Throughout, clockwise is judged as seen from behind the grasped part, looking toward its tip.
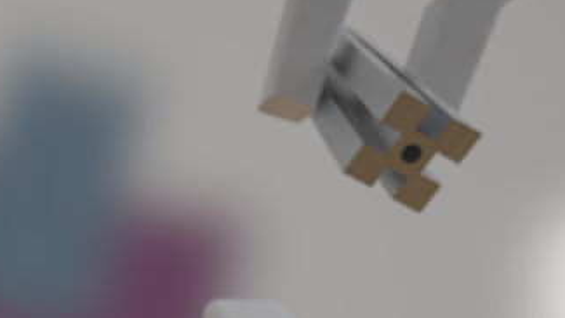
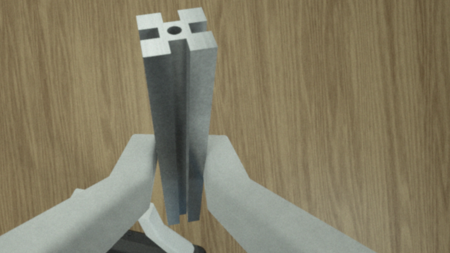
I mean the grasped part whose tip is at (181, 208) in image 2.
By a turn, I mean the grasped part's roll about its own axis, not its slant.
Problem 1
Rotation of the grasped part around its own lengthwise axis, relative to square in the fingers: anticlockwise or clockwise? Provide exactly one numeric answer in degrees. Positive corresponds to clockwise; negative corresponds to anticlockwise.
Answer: -11
